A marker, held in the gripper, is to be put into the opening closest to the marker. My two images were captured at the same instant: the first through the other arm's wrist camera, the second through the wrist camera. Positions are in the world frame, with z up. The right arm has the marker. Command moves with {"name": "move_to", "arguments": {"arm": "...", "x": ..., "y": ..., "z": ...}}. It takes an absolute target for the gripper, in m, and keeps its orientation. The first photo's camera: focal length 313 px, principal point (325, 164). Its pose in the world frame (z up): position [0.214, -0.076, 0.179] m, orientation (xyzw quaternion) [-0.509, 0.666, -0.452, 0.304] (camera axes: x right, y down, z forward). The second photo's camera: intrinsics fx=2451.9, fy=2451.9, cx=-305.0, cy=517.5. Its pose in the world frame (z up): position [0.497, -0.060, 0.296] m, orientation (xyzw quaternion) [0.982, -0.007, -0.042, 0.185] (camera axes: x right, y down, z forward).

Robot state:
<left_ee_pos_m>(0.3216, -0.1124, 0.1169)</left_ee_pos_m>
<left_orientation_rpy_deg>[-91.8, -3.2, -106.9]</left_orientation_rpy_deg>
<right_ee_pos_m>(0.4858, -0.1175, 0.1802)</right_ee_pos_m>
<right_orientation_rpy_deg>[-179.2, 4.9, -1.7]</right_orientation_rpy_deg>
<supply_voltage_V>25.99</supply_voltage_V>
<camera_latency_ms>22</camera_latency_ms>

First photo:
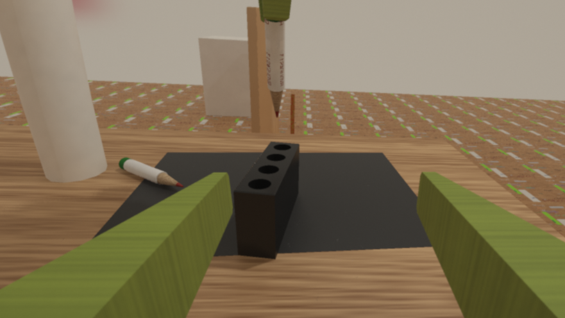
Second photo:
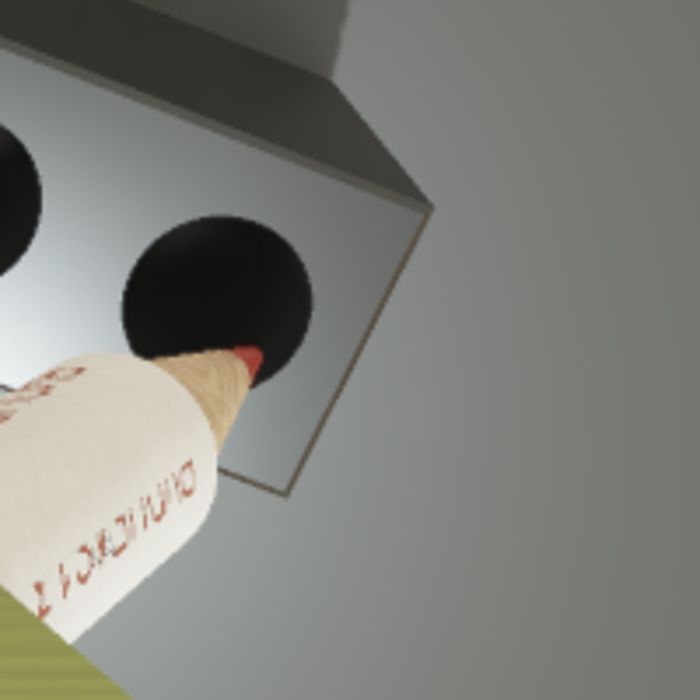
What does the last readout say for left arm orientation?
[-91.8, -3.2, -106.9]
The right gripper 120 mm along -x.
{"name": "move_to", "arguments": {"arm": "right", "x": 0.3658, "y": -0.1175, "z": 0.1802}}
